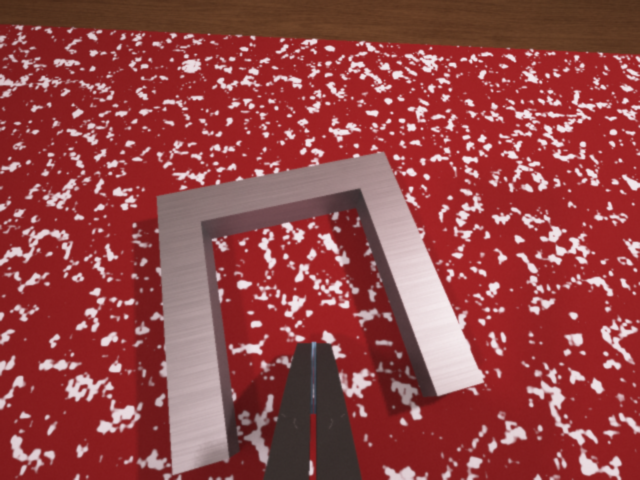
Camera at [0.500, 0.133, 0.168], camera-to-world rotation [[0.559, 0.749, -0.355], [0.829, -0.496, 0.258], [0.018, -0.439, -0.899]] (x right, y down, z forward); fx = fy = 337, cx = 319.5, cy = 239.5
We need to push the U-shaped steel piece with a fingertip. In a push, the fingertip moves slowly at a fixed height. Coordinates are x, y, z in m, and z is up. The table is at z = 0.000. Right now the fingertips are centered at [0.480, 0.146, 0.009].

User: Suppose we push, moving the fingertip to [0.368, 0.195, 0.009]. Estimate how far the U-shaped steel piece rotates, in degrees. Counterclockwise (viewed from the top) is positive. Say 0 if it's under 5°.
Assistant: 0

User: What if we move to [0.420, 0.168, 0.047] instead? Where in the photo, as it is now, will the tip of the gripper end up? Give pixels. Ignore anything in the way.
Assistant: [279, 184]

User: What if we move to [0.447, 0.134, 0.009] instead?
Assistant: [255, 301]
